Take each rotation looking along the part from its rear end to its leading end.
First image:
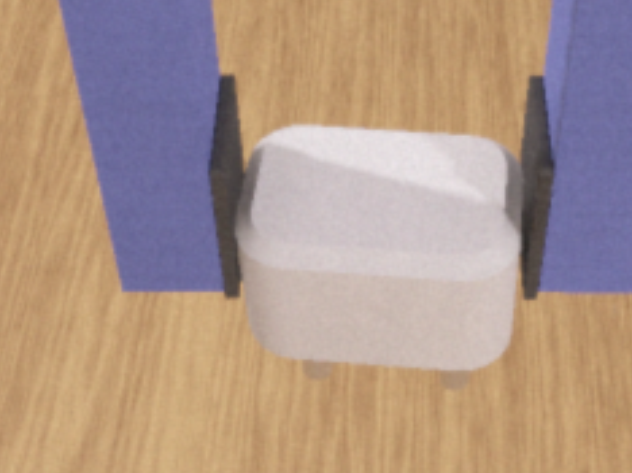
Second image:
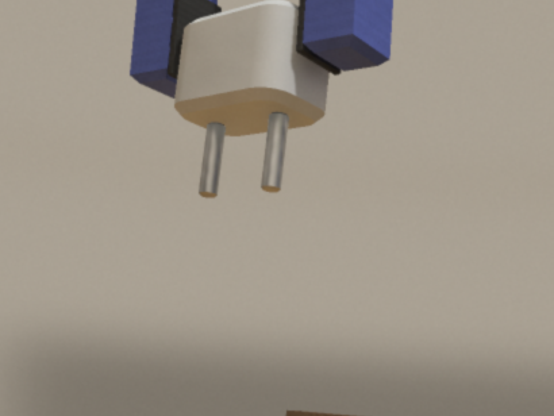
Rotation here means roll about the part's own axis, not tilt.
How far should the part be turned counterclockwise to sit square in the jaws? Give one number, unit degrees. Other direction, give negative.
6

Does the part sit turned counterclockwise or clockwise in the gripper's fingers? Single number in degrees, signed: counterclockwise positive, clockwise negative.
-6
